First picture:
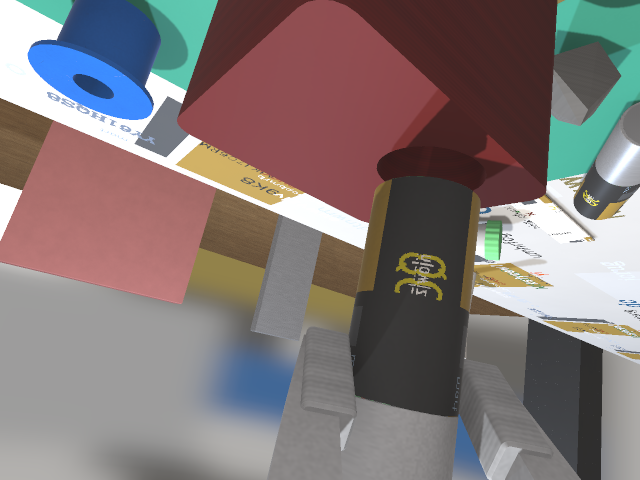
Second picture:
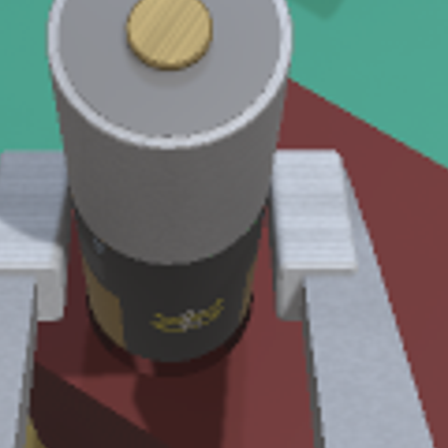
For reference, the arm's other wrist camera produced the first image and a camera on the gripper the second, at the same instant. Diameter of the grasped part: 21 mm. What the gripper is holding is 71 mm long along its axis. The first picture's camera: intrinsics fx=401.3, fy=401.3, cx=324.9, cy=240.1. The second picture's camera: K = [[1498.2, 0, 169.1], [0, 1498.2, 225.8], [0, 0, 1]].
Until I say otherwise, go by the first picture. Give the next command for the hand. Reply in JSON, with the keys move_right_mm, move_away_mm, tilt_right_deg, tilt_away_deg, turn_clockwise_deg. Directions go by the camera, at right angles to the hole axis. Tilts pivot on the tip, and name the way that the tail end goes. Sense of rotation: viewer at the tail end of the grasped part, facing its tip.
{"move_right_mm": 0.0, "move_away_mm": 0.0, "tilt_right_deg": 0, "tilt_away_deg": 0, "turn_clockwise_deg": 0}
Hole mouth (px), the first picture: (429, 174)
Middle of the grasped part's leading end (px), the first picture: (425, 198)
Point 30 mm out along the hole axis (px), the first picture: (408, 317)
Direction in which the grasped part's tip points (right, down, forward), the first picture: [0.20, -0.94, 0.27]
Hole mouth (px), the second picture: (169, 295)
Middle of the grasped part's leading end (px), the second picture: (169, 283)
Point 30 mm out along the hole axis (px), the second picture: (169, 217)
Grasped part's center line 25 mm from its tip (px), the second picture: (169, 216)
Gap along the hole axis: 5.5 mm
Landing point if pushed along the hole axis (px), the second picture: (169, 295)
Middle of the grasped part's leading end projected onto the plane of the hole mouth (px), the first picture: (429, 174)
